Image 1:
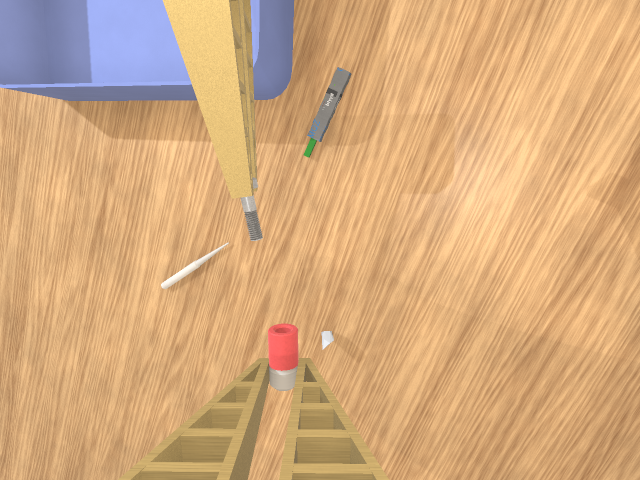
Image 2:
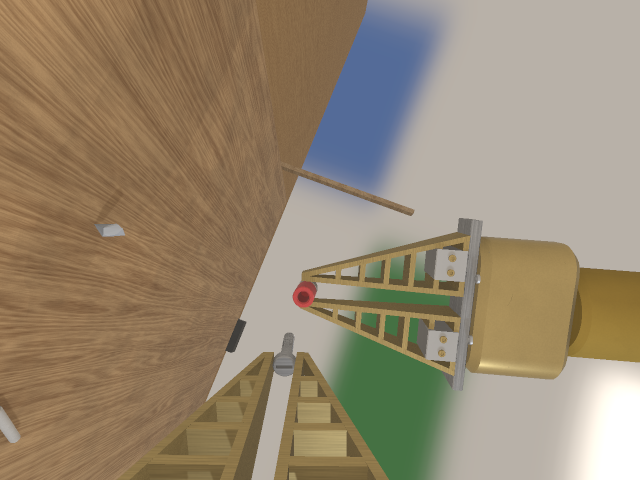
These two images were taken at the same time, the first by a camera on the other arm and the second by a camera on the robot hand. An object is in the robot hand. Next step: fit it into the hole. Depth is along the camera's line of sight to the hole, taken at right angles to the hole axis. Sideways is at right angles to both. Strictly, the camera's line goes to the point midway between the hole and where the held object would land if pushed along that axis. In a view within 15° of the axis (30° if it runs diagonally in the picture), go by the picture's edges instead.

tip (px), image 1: [256, 239]
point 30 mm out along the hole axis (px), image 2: [294, 314]
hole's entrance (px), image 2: [303, 297]
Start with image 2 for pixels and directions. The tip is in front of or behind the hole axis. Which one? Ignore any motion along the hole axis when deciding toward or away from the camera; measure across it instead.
behind
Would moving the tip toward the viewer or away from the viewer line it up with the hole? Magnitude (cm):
toward, 0.89 cm
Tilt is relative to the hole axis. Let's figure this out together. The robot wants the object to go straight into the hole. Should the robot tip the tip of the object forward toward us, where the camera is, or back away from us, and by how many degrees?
Back away from us, 7 degrees.
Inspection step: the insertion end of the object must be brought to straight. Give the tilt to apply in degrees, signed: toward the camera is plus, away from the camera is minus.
-7°
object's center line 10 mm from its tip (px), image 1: [250, 213]
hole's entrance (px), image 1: [282, 329]
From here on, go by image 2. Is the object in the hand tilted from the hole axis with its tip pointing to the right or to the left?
left
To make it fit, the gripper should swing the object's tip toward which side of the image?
Right
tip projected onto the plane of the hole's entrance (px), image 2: [300, 313]
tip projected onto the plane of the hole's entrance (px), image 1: [260, 327]
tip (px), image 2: [289, 336]
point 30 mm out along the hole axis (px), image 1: [280, 253]
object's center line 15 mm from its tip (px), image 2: [286, 355]
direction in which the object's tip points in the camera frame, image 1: [0.18, 0.95, 0.25]
